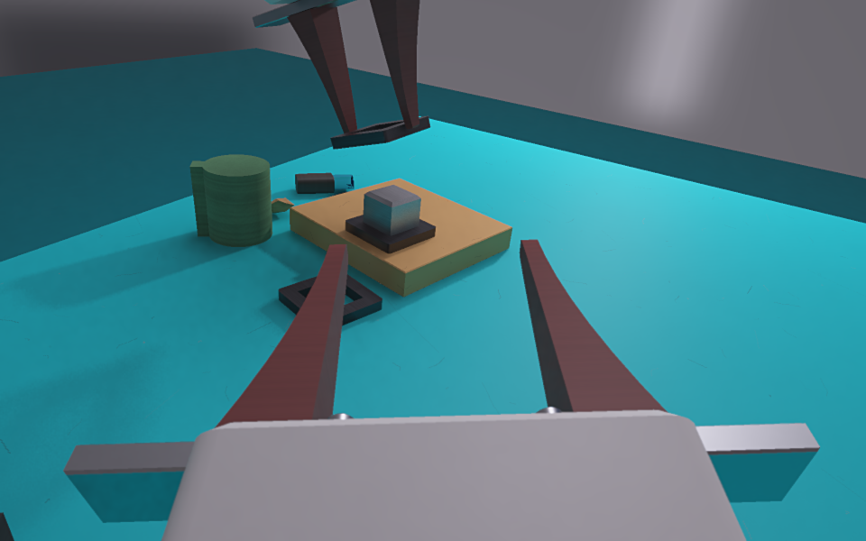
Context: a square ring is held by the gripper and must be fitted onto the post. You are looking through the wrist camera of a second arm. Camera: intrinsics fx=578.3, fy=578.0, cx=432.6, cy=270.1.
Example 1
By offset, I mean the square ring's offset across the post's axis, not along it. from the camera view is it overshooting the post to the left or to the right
to the left
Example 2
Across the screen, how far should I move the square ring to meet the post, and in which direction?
8 mm to the right
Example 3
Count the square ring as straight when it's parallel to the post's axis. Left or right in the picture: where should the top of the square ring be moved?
Right
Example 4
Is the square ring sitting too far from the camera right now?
No
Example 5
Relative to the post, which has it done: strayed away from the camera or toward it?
toward
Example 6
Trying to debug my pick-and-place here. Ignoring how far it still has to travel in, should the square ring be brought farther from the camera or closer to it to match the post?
Farther
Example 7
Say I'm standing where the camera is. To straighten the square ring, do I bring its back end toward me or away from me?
Toward
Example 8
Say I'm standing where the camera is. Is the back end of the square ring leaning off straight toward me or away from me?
Away
